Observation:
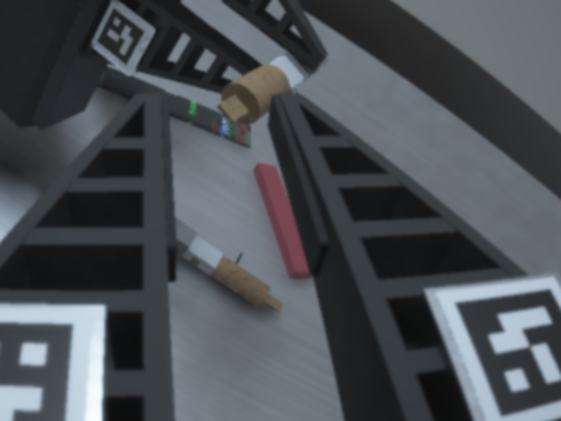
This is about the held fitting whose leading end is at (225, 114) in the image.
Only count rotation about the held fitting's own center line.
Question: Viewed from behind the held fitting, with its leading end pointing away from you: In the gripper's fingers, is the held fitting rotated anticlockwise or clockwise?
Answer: Anticlockwise
